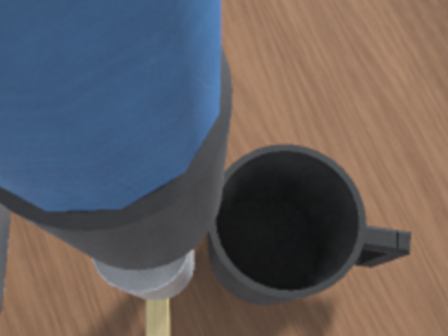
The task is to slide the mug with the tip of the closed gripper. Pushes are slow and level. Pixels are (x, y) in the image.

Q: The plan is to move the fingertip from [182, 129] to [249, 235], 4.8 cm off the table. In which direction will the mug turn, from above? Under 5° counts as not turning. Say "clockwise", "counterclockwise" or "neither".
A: counterclockwise
